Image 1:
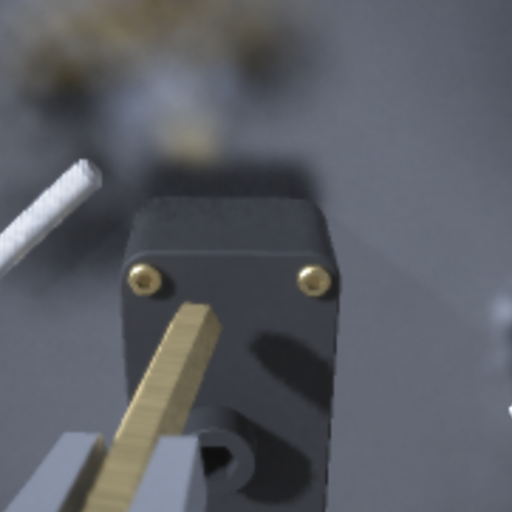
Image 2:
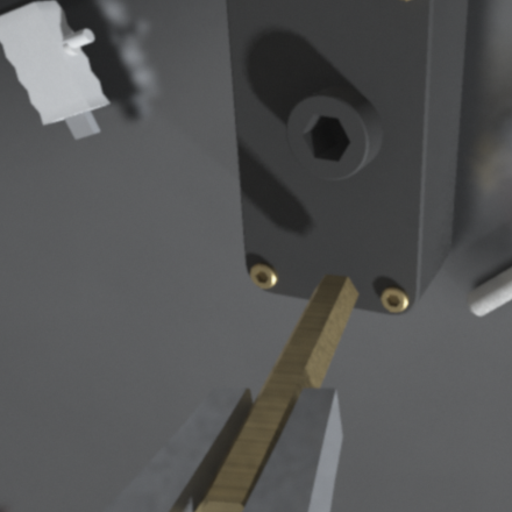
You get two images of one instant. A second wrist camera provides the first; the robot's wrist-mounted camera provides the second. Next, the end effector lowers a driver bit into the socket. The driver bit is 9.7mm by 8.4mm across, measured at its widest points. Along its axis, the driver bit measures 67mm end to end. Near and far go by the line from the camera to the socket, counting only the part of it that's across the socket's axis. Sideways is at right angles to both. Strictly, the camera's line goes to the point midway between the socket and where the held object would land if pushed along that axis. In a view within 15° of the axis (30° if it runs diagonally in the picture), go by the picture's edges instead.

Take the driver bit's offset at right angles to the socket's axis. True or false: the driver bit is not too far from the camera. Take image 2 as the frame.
False

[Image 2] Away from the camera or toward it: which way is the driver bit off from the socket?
away

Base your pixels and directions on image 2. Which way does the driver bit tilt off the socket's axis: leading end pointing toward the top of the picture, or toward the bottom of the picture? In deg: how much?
up, 8°

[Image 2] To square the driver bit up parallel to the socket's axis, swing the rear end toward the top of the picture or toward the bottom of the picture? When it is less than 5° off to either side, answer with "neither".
up

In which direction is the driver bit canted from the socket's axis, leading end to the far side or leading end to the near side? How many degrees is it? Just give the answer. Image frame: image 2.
far side, 7°
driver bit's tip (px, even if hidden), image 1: [197, 323]
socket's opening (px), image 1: [214, 464]
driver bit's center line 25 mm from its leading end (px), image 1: [164, 396]
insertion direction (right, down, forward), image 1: [-0.18, -0.46, 0.87]
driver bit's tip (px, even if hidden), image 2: [337, 290]
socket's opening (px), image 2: [326, 138]
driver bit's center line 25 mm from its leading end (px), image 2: [307, 352]
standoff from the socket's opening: 1.1 mm
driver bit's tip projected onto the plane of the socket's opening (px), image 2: [339, 288]
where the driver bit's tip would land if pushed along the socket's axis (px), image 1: [197, 320]
